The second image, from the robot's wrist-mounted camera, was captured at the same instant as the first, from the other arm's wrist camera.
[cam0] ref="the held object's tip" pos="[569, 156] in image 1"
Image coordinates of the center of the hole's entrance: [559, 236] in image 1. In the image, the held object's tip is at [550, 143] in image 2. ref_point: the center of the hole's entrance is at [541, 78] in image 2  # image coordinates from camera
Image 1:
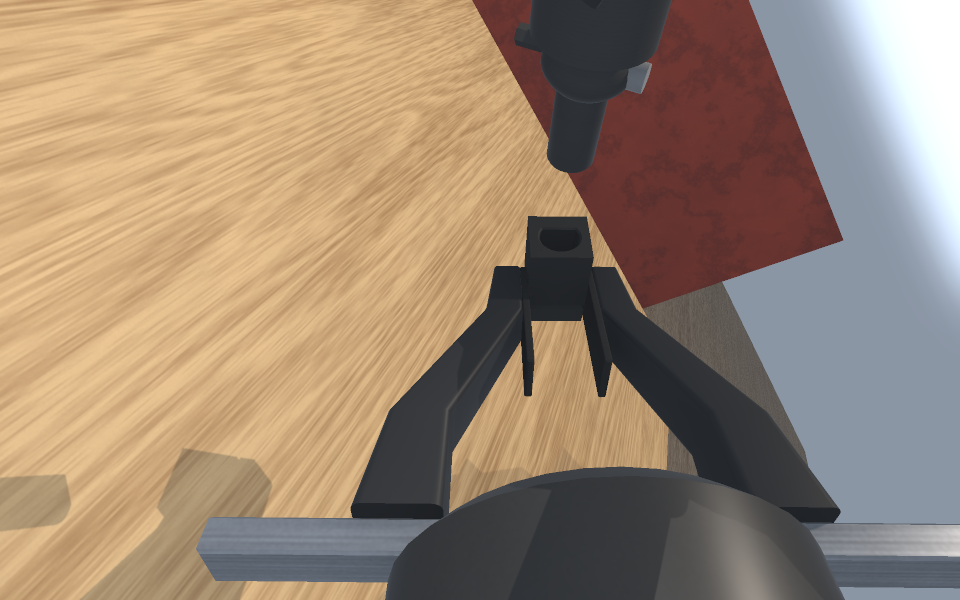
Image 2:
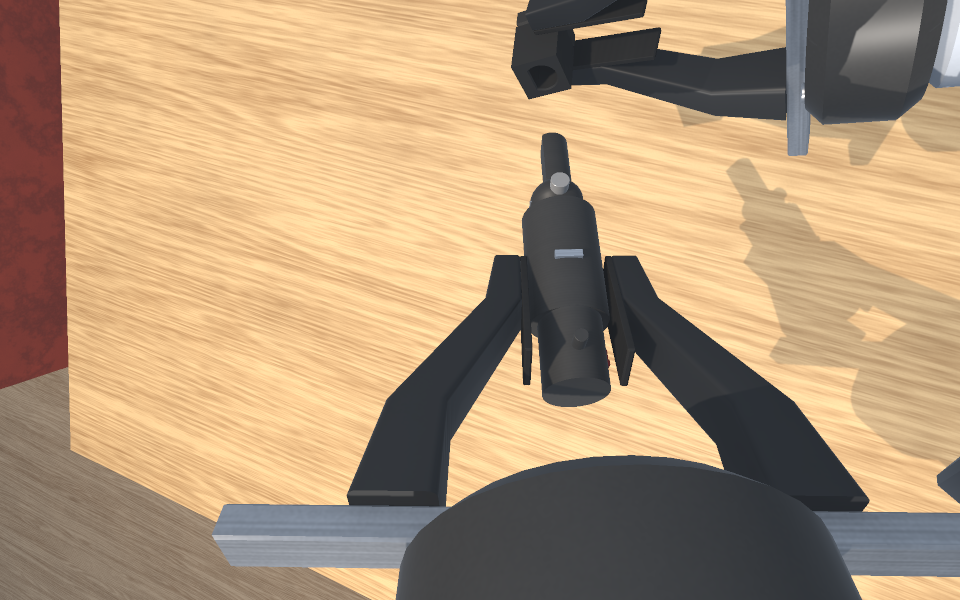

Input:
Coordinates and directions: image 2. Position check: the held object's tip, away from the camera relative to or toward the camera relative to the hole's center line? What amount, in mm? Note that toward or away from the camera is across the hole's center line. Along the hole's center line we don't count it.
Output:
toward, 1 mm

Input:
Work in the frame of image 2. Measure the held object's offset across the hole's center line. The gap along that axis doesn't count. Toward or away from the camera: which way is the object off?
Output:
Toward the camera

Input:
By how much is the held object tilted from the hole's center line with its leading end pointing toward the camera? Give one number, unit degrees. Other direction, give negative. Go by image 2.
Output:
-4.6

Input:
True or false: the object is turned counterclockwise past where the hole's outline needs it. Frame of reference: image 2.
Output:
False

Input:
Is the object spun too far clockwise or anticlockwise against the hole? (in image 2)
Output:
clockwise

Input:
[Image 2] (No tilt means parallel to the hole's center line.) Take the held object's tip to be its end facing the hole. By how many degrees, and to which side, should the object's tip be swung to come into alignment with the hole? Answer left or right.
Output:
8.0 degrees, right

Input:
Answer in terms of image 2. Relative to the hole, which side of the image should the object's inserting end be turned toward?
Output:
Right

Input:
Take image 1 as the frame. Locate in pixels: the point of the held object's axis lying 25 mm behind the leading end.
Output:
[592, 40]

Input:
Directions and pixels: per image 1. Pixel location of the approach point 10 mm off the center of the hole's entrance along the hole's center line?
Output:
[564, 202]

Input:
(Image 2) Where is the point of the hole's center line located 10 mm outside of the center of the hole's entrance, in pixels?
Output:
[539, 104]

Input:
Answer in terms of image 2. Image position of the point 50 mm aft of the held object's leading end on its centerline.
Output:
[566, 298]

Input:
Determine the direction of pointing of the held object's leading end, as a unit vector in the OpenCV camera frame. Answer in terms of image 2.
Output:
[-0.03, -0.89, 0.46]

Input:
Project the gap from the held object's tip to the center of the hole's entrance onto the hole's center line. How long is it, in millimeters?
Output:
25 mm

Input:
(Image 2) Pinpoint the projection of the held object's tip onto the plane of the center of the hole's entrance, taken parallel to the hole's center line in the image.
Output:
[555, 76]

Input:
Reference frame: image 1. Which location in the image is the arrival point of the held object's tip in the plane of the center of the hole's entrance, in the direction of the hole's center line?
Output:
[557, 248]

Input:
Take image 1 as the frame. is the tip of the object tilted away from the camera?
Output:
yes
